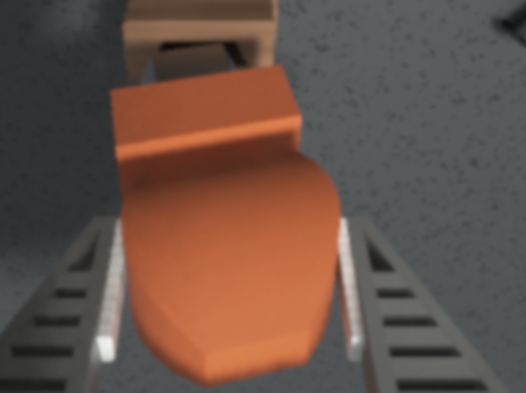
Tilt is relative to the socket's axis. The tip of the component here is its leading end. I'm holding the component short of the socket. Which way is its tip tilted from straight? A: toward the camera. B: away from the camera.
B

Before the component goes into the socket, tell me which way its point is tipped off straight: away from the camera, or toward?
Away

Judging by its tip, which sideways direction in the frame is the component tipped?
Left

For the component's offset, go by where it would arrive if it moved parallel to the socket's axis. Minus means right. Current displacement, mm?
2.9 mm

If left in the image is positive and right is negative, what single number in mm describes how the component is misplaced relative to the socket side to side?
+2.9 mm

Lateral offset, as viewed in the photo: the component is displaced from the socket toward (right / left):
Left

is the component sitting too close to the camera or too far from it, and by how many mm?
too close to the camera, 1.8 mm

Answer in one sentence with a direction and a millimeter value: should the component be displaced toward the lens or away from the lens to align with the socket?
It should be displaced 1.8 mm away from the lens.
